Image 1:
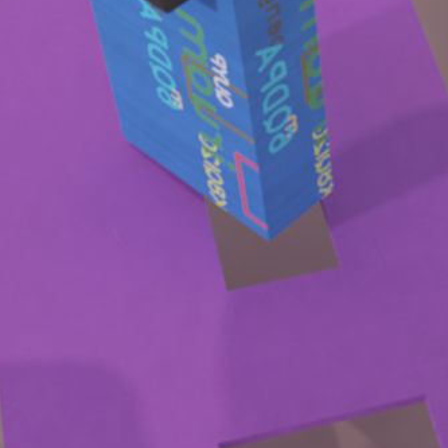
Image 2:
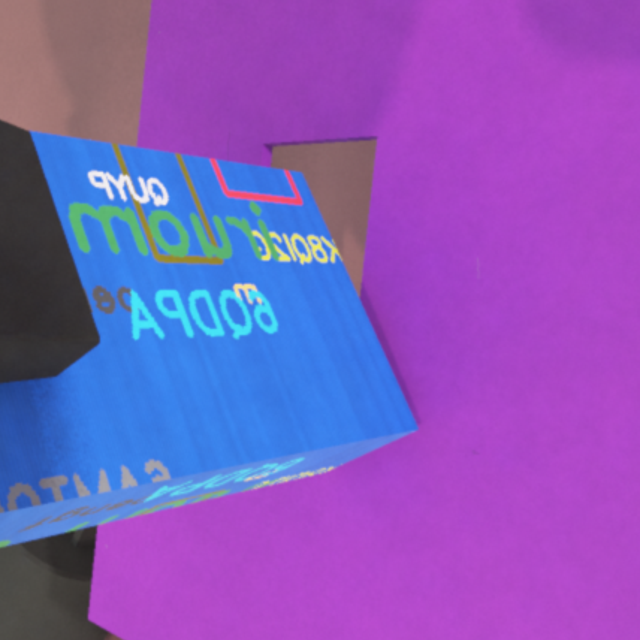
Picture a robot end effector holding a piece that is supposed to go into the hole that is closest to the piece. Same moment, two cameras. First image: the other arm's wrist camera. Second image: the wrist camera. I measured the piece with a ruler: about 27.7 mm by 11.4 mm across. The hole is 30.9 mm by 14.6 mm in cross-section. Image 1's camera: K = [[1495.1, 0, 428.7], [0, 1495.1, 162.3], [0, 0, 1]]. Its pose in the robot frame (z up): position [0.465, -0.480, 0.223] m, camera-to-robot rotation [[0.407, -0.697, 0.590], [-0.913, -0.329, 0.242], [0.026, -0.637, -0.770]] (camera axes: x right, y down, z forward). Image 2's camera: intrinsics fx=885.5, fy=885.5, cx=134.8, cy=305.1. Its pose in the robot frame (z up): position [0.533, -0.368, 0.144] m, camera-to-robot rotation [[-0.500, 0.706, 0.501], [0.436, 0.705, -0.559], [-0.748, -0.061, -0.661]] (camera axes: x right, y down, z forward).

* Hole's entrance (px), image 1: (259, 185)
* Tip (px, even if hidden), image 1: (227, 167)
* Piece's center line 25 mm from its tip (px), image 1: (202, 24)
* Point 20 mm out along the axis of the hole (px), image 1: (249, 81)
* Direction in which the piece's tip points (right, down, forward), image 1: [0.02, 0.68, 0.73]
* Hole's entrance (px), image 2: (300, 288)
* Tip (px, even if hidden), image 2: (318, 320)
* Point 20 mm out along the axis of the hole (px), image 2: (160, 271)
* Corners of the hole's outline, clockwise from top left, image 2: (262, 143), (377, 135), (343, 449), (233, 422)
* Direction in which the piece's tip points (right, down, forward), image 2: [0.74, -0.01, 0.68]
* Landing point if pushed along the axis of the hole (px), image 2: (325, 321)
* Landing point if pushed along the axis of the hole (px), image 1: (227, 172)
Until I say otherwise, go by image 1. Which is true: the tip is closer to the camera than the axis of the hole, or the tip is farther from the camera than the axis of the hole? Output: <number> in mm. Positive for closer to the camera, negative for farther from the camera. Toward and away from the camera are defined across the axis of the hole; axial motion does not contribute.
-3
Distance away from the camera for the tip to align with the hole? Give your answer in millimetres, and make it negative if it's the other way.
-3
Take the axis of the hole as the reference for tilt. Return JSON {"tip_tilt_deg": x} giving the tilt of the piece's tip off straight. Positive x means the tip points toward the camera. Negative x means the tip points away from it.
{"tip_tilt_deg": 4}
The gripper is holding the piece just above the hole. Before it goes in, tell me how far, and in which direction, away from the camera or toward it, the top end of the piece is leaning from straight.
4 degrees, away from the camera
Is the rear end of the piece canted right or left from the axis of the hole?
Left
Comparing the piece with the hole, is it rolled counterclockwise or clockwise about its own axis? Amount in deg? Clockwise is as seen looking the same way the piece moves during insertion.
Counterclockwise, 32 deg
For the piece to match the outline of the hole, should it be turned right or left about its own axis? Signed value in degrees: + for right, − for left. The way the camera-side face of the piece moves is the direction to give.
-32
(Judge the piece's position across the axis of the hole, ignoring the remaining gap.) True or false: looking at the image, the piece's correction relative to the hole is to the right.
True
